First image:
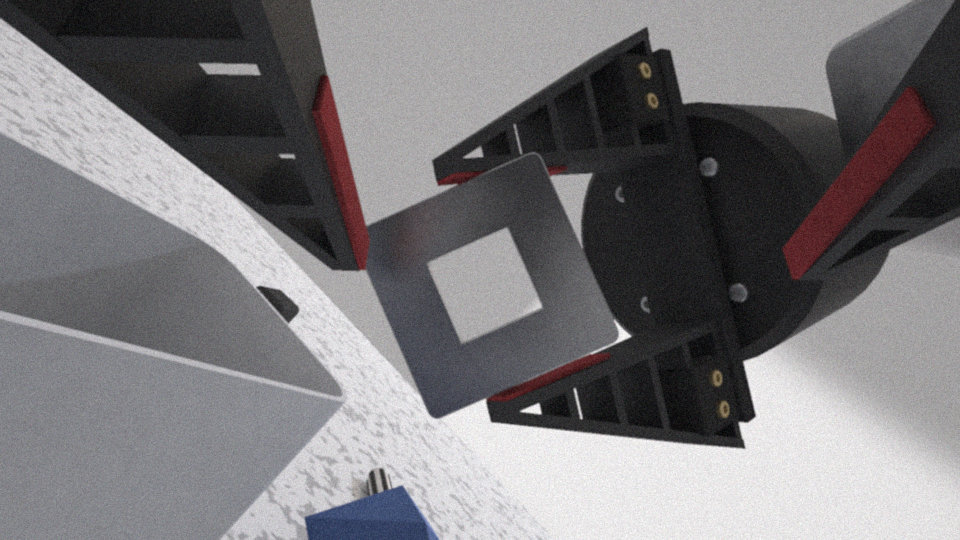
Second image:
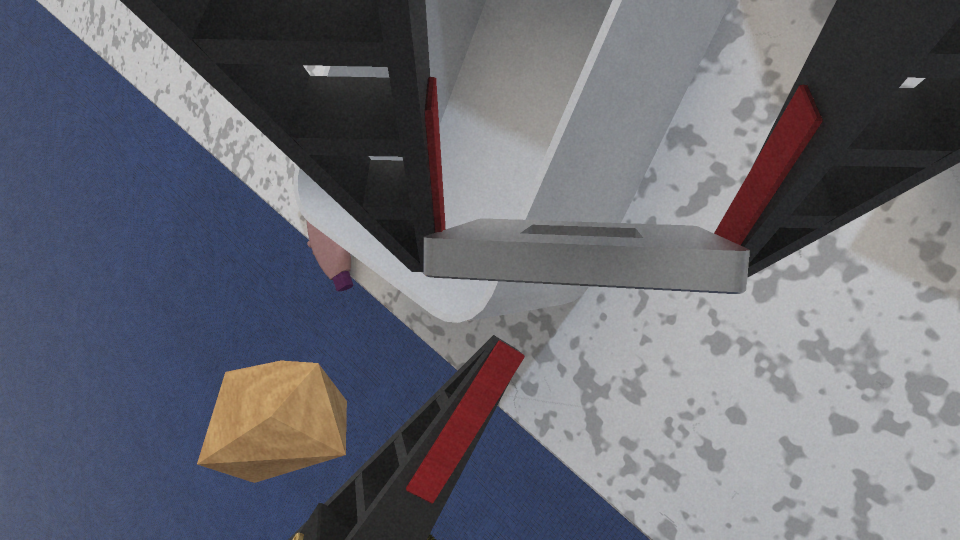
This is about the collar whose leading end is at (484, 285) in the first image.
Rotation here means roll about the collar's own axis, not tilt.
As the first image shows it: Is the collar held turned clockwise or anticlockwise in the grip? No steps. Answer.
anticlockwise
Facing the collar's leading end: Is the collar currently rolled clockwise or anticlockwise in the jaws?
anticlockwise
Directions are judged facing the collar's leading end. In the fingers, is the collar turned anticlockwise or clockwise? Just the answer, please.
anticlockwise
